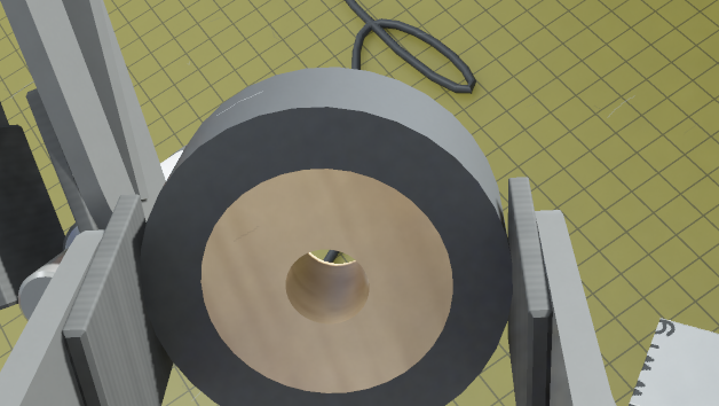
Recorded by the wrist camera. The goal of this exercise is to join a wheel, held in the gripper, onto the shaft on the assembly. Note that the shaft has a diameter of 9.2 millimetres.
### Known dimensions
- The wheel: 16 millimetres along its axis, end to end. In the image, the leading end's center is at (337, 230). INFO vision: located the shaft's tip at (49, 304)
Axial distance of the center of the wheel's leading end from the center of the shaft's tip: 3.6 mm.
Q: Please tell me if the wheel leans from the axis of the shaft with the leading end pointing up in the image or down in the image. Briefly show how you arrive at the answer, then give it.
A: Leading end at (337, 230)
10 mm back along its center line: (331, 265)
If it were straight, that would be at (323, 253)
The difference has a component of 11.8 px down in the image
At about 8.2 px/mm, that's 11.8 / 8.2 = 1.4 mm
Its tail end leans asin(1.4 / 10) = 8° that way, so its leading end points up in the image
Answer: up
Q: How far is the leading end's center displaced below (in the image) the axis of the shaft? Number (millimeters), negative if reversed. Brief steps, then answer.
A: Leading end at (337, 230), shaft at (49, 304)
Gap along the axis ≈ 3.6 mm
Pushed straight on, it lands at (341, 222)
Its miss has a component of 89.6 px up in the image
Scale that way ≈ 7.26 px/mm
Offset = 89.6 / 7.26 = 12.3 mm
Answer: -12.3
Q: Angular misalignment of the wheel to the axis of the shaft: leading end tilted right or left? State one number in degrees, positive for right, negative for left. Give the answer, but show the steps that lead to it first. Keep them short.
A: Leading end at (337, 230)
10 mm back along its center line: (331, 265)
If it were straight, that would be at (323, 253)
The difference has a component of 6.9 px right
At about 8.48 px/mm, that's 6.9 / 8.48 = 0.8 mm
Its tail end leans asin(0.8 / 10) = 5° that way, so its leading end points left
Answer: -5
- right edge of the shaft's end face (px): (77, 305)
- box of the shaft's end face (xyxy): [20, 276, 78, 332]
